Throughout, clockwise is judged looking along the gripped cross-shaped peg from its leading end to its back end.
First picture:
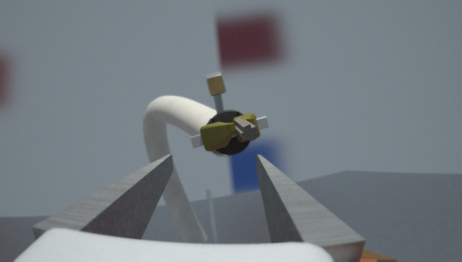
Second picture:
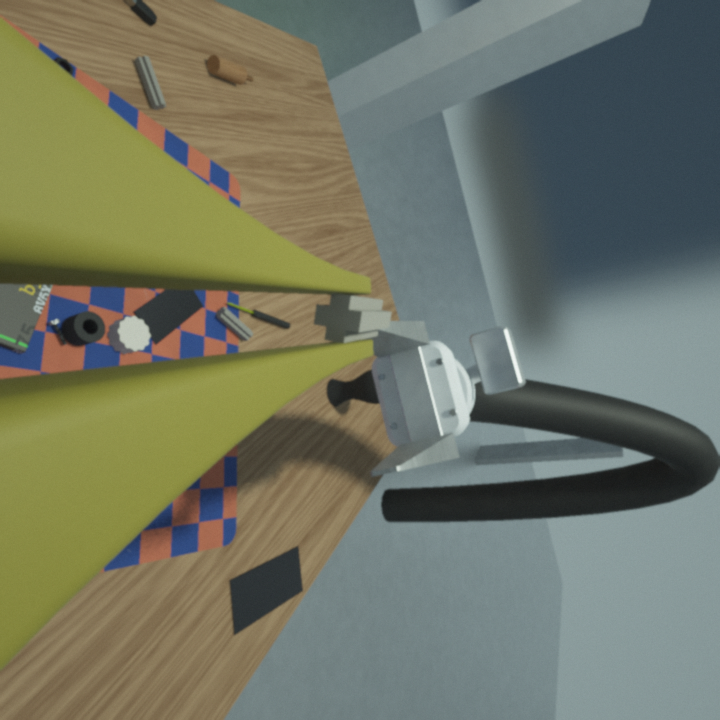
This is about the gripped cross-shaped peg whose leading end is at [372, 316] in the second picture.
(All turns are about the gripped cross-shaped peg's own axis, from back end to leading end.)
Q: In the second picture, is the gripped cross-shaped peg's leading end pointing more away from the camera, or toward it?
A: away
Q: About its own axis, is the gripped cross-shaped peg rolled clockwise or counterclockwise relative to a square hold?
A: counterclockwise
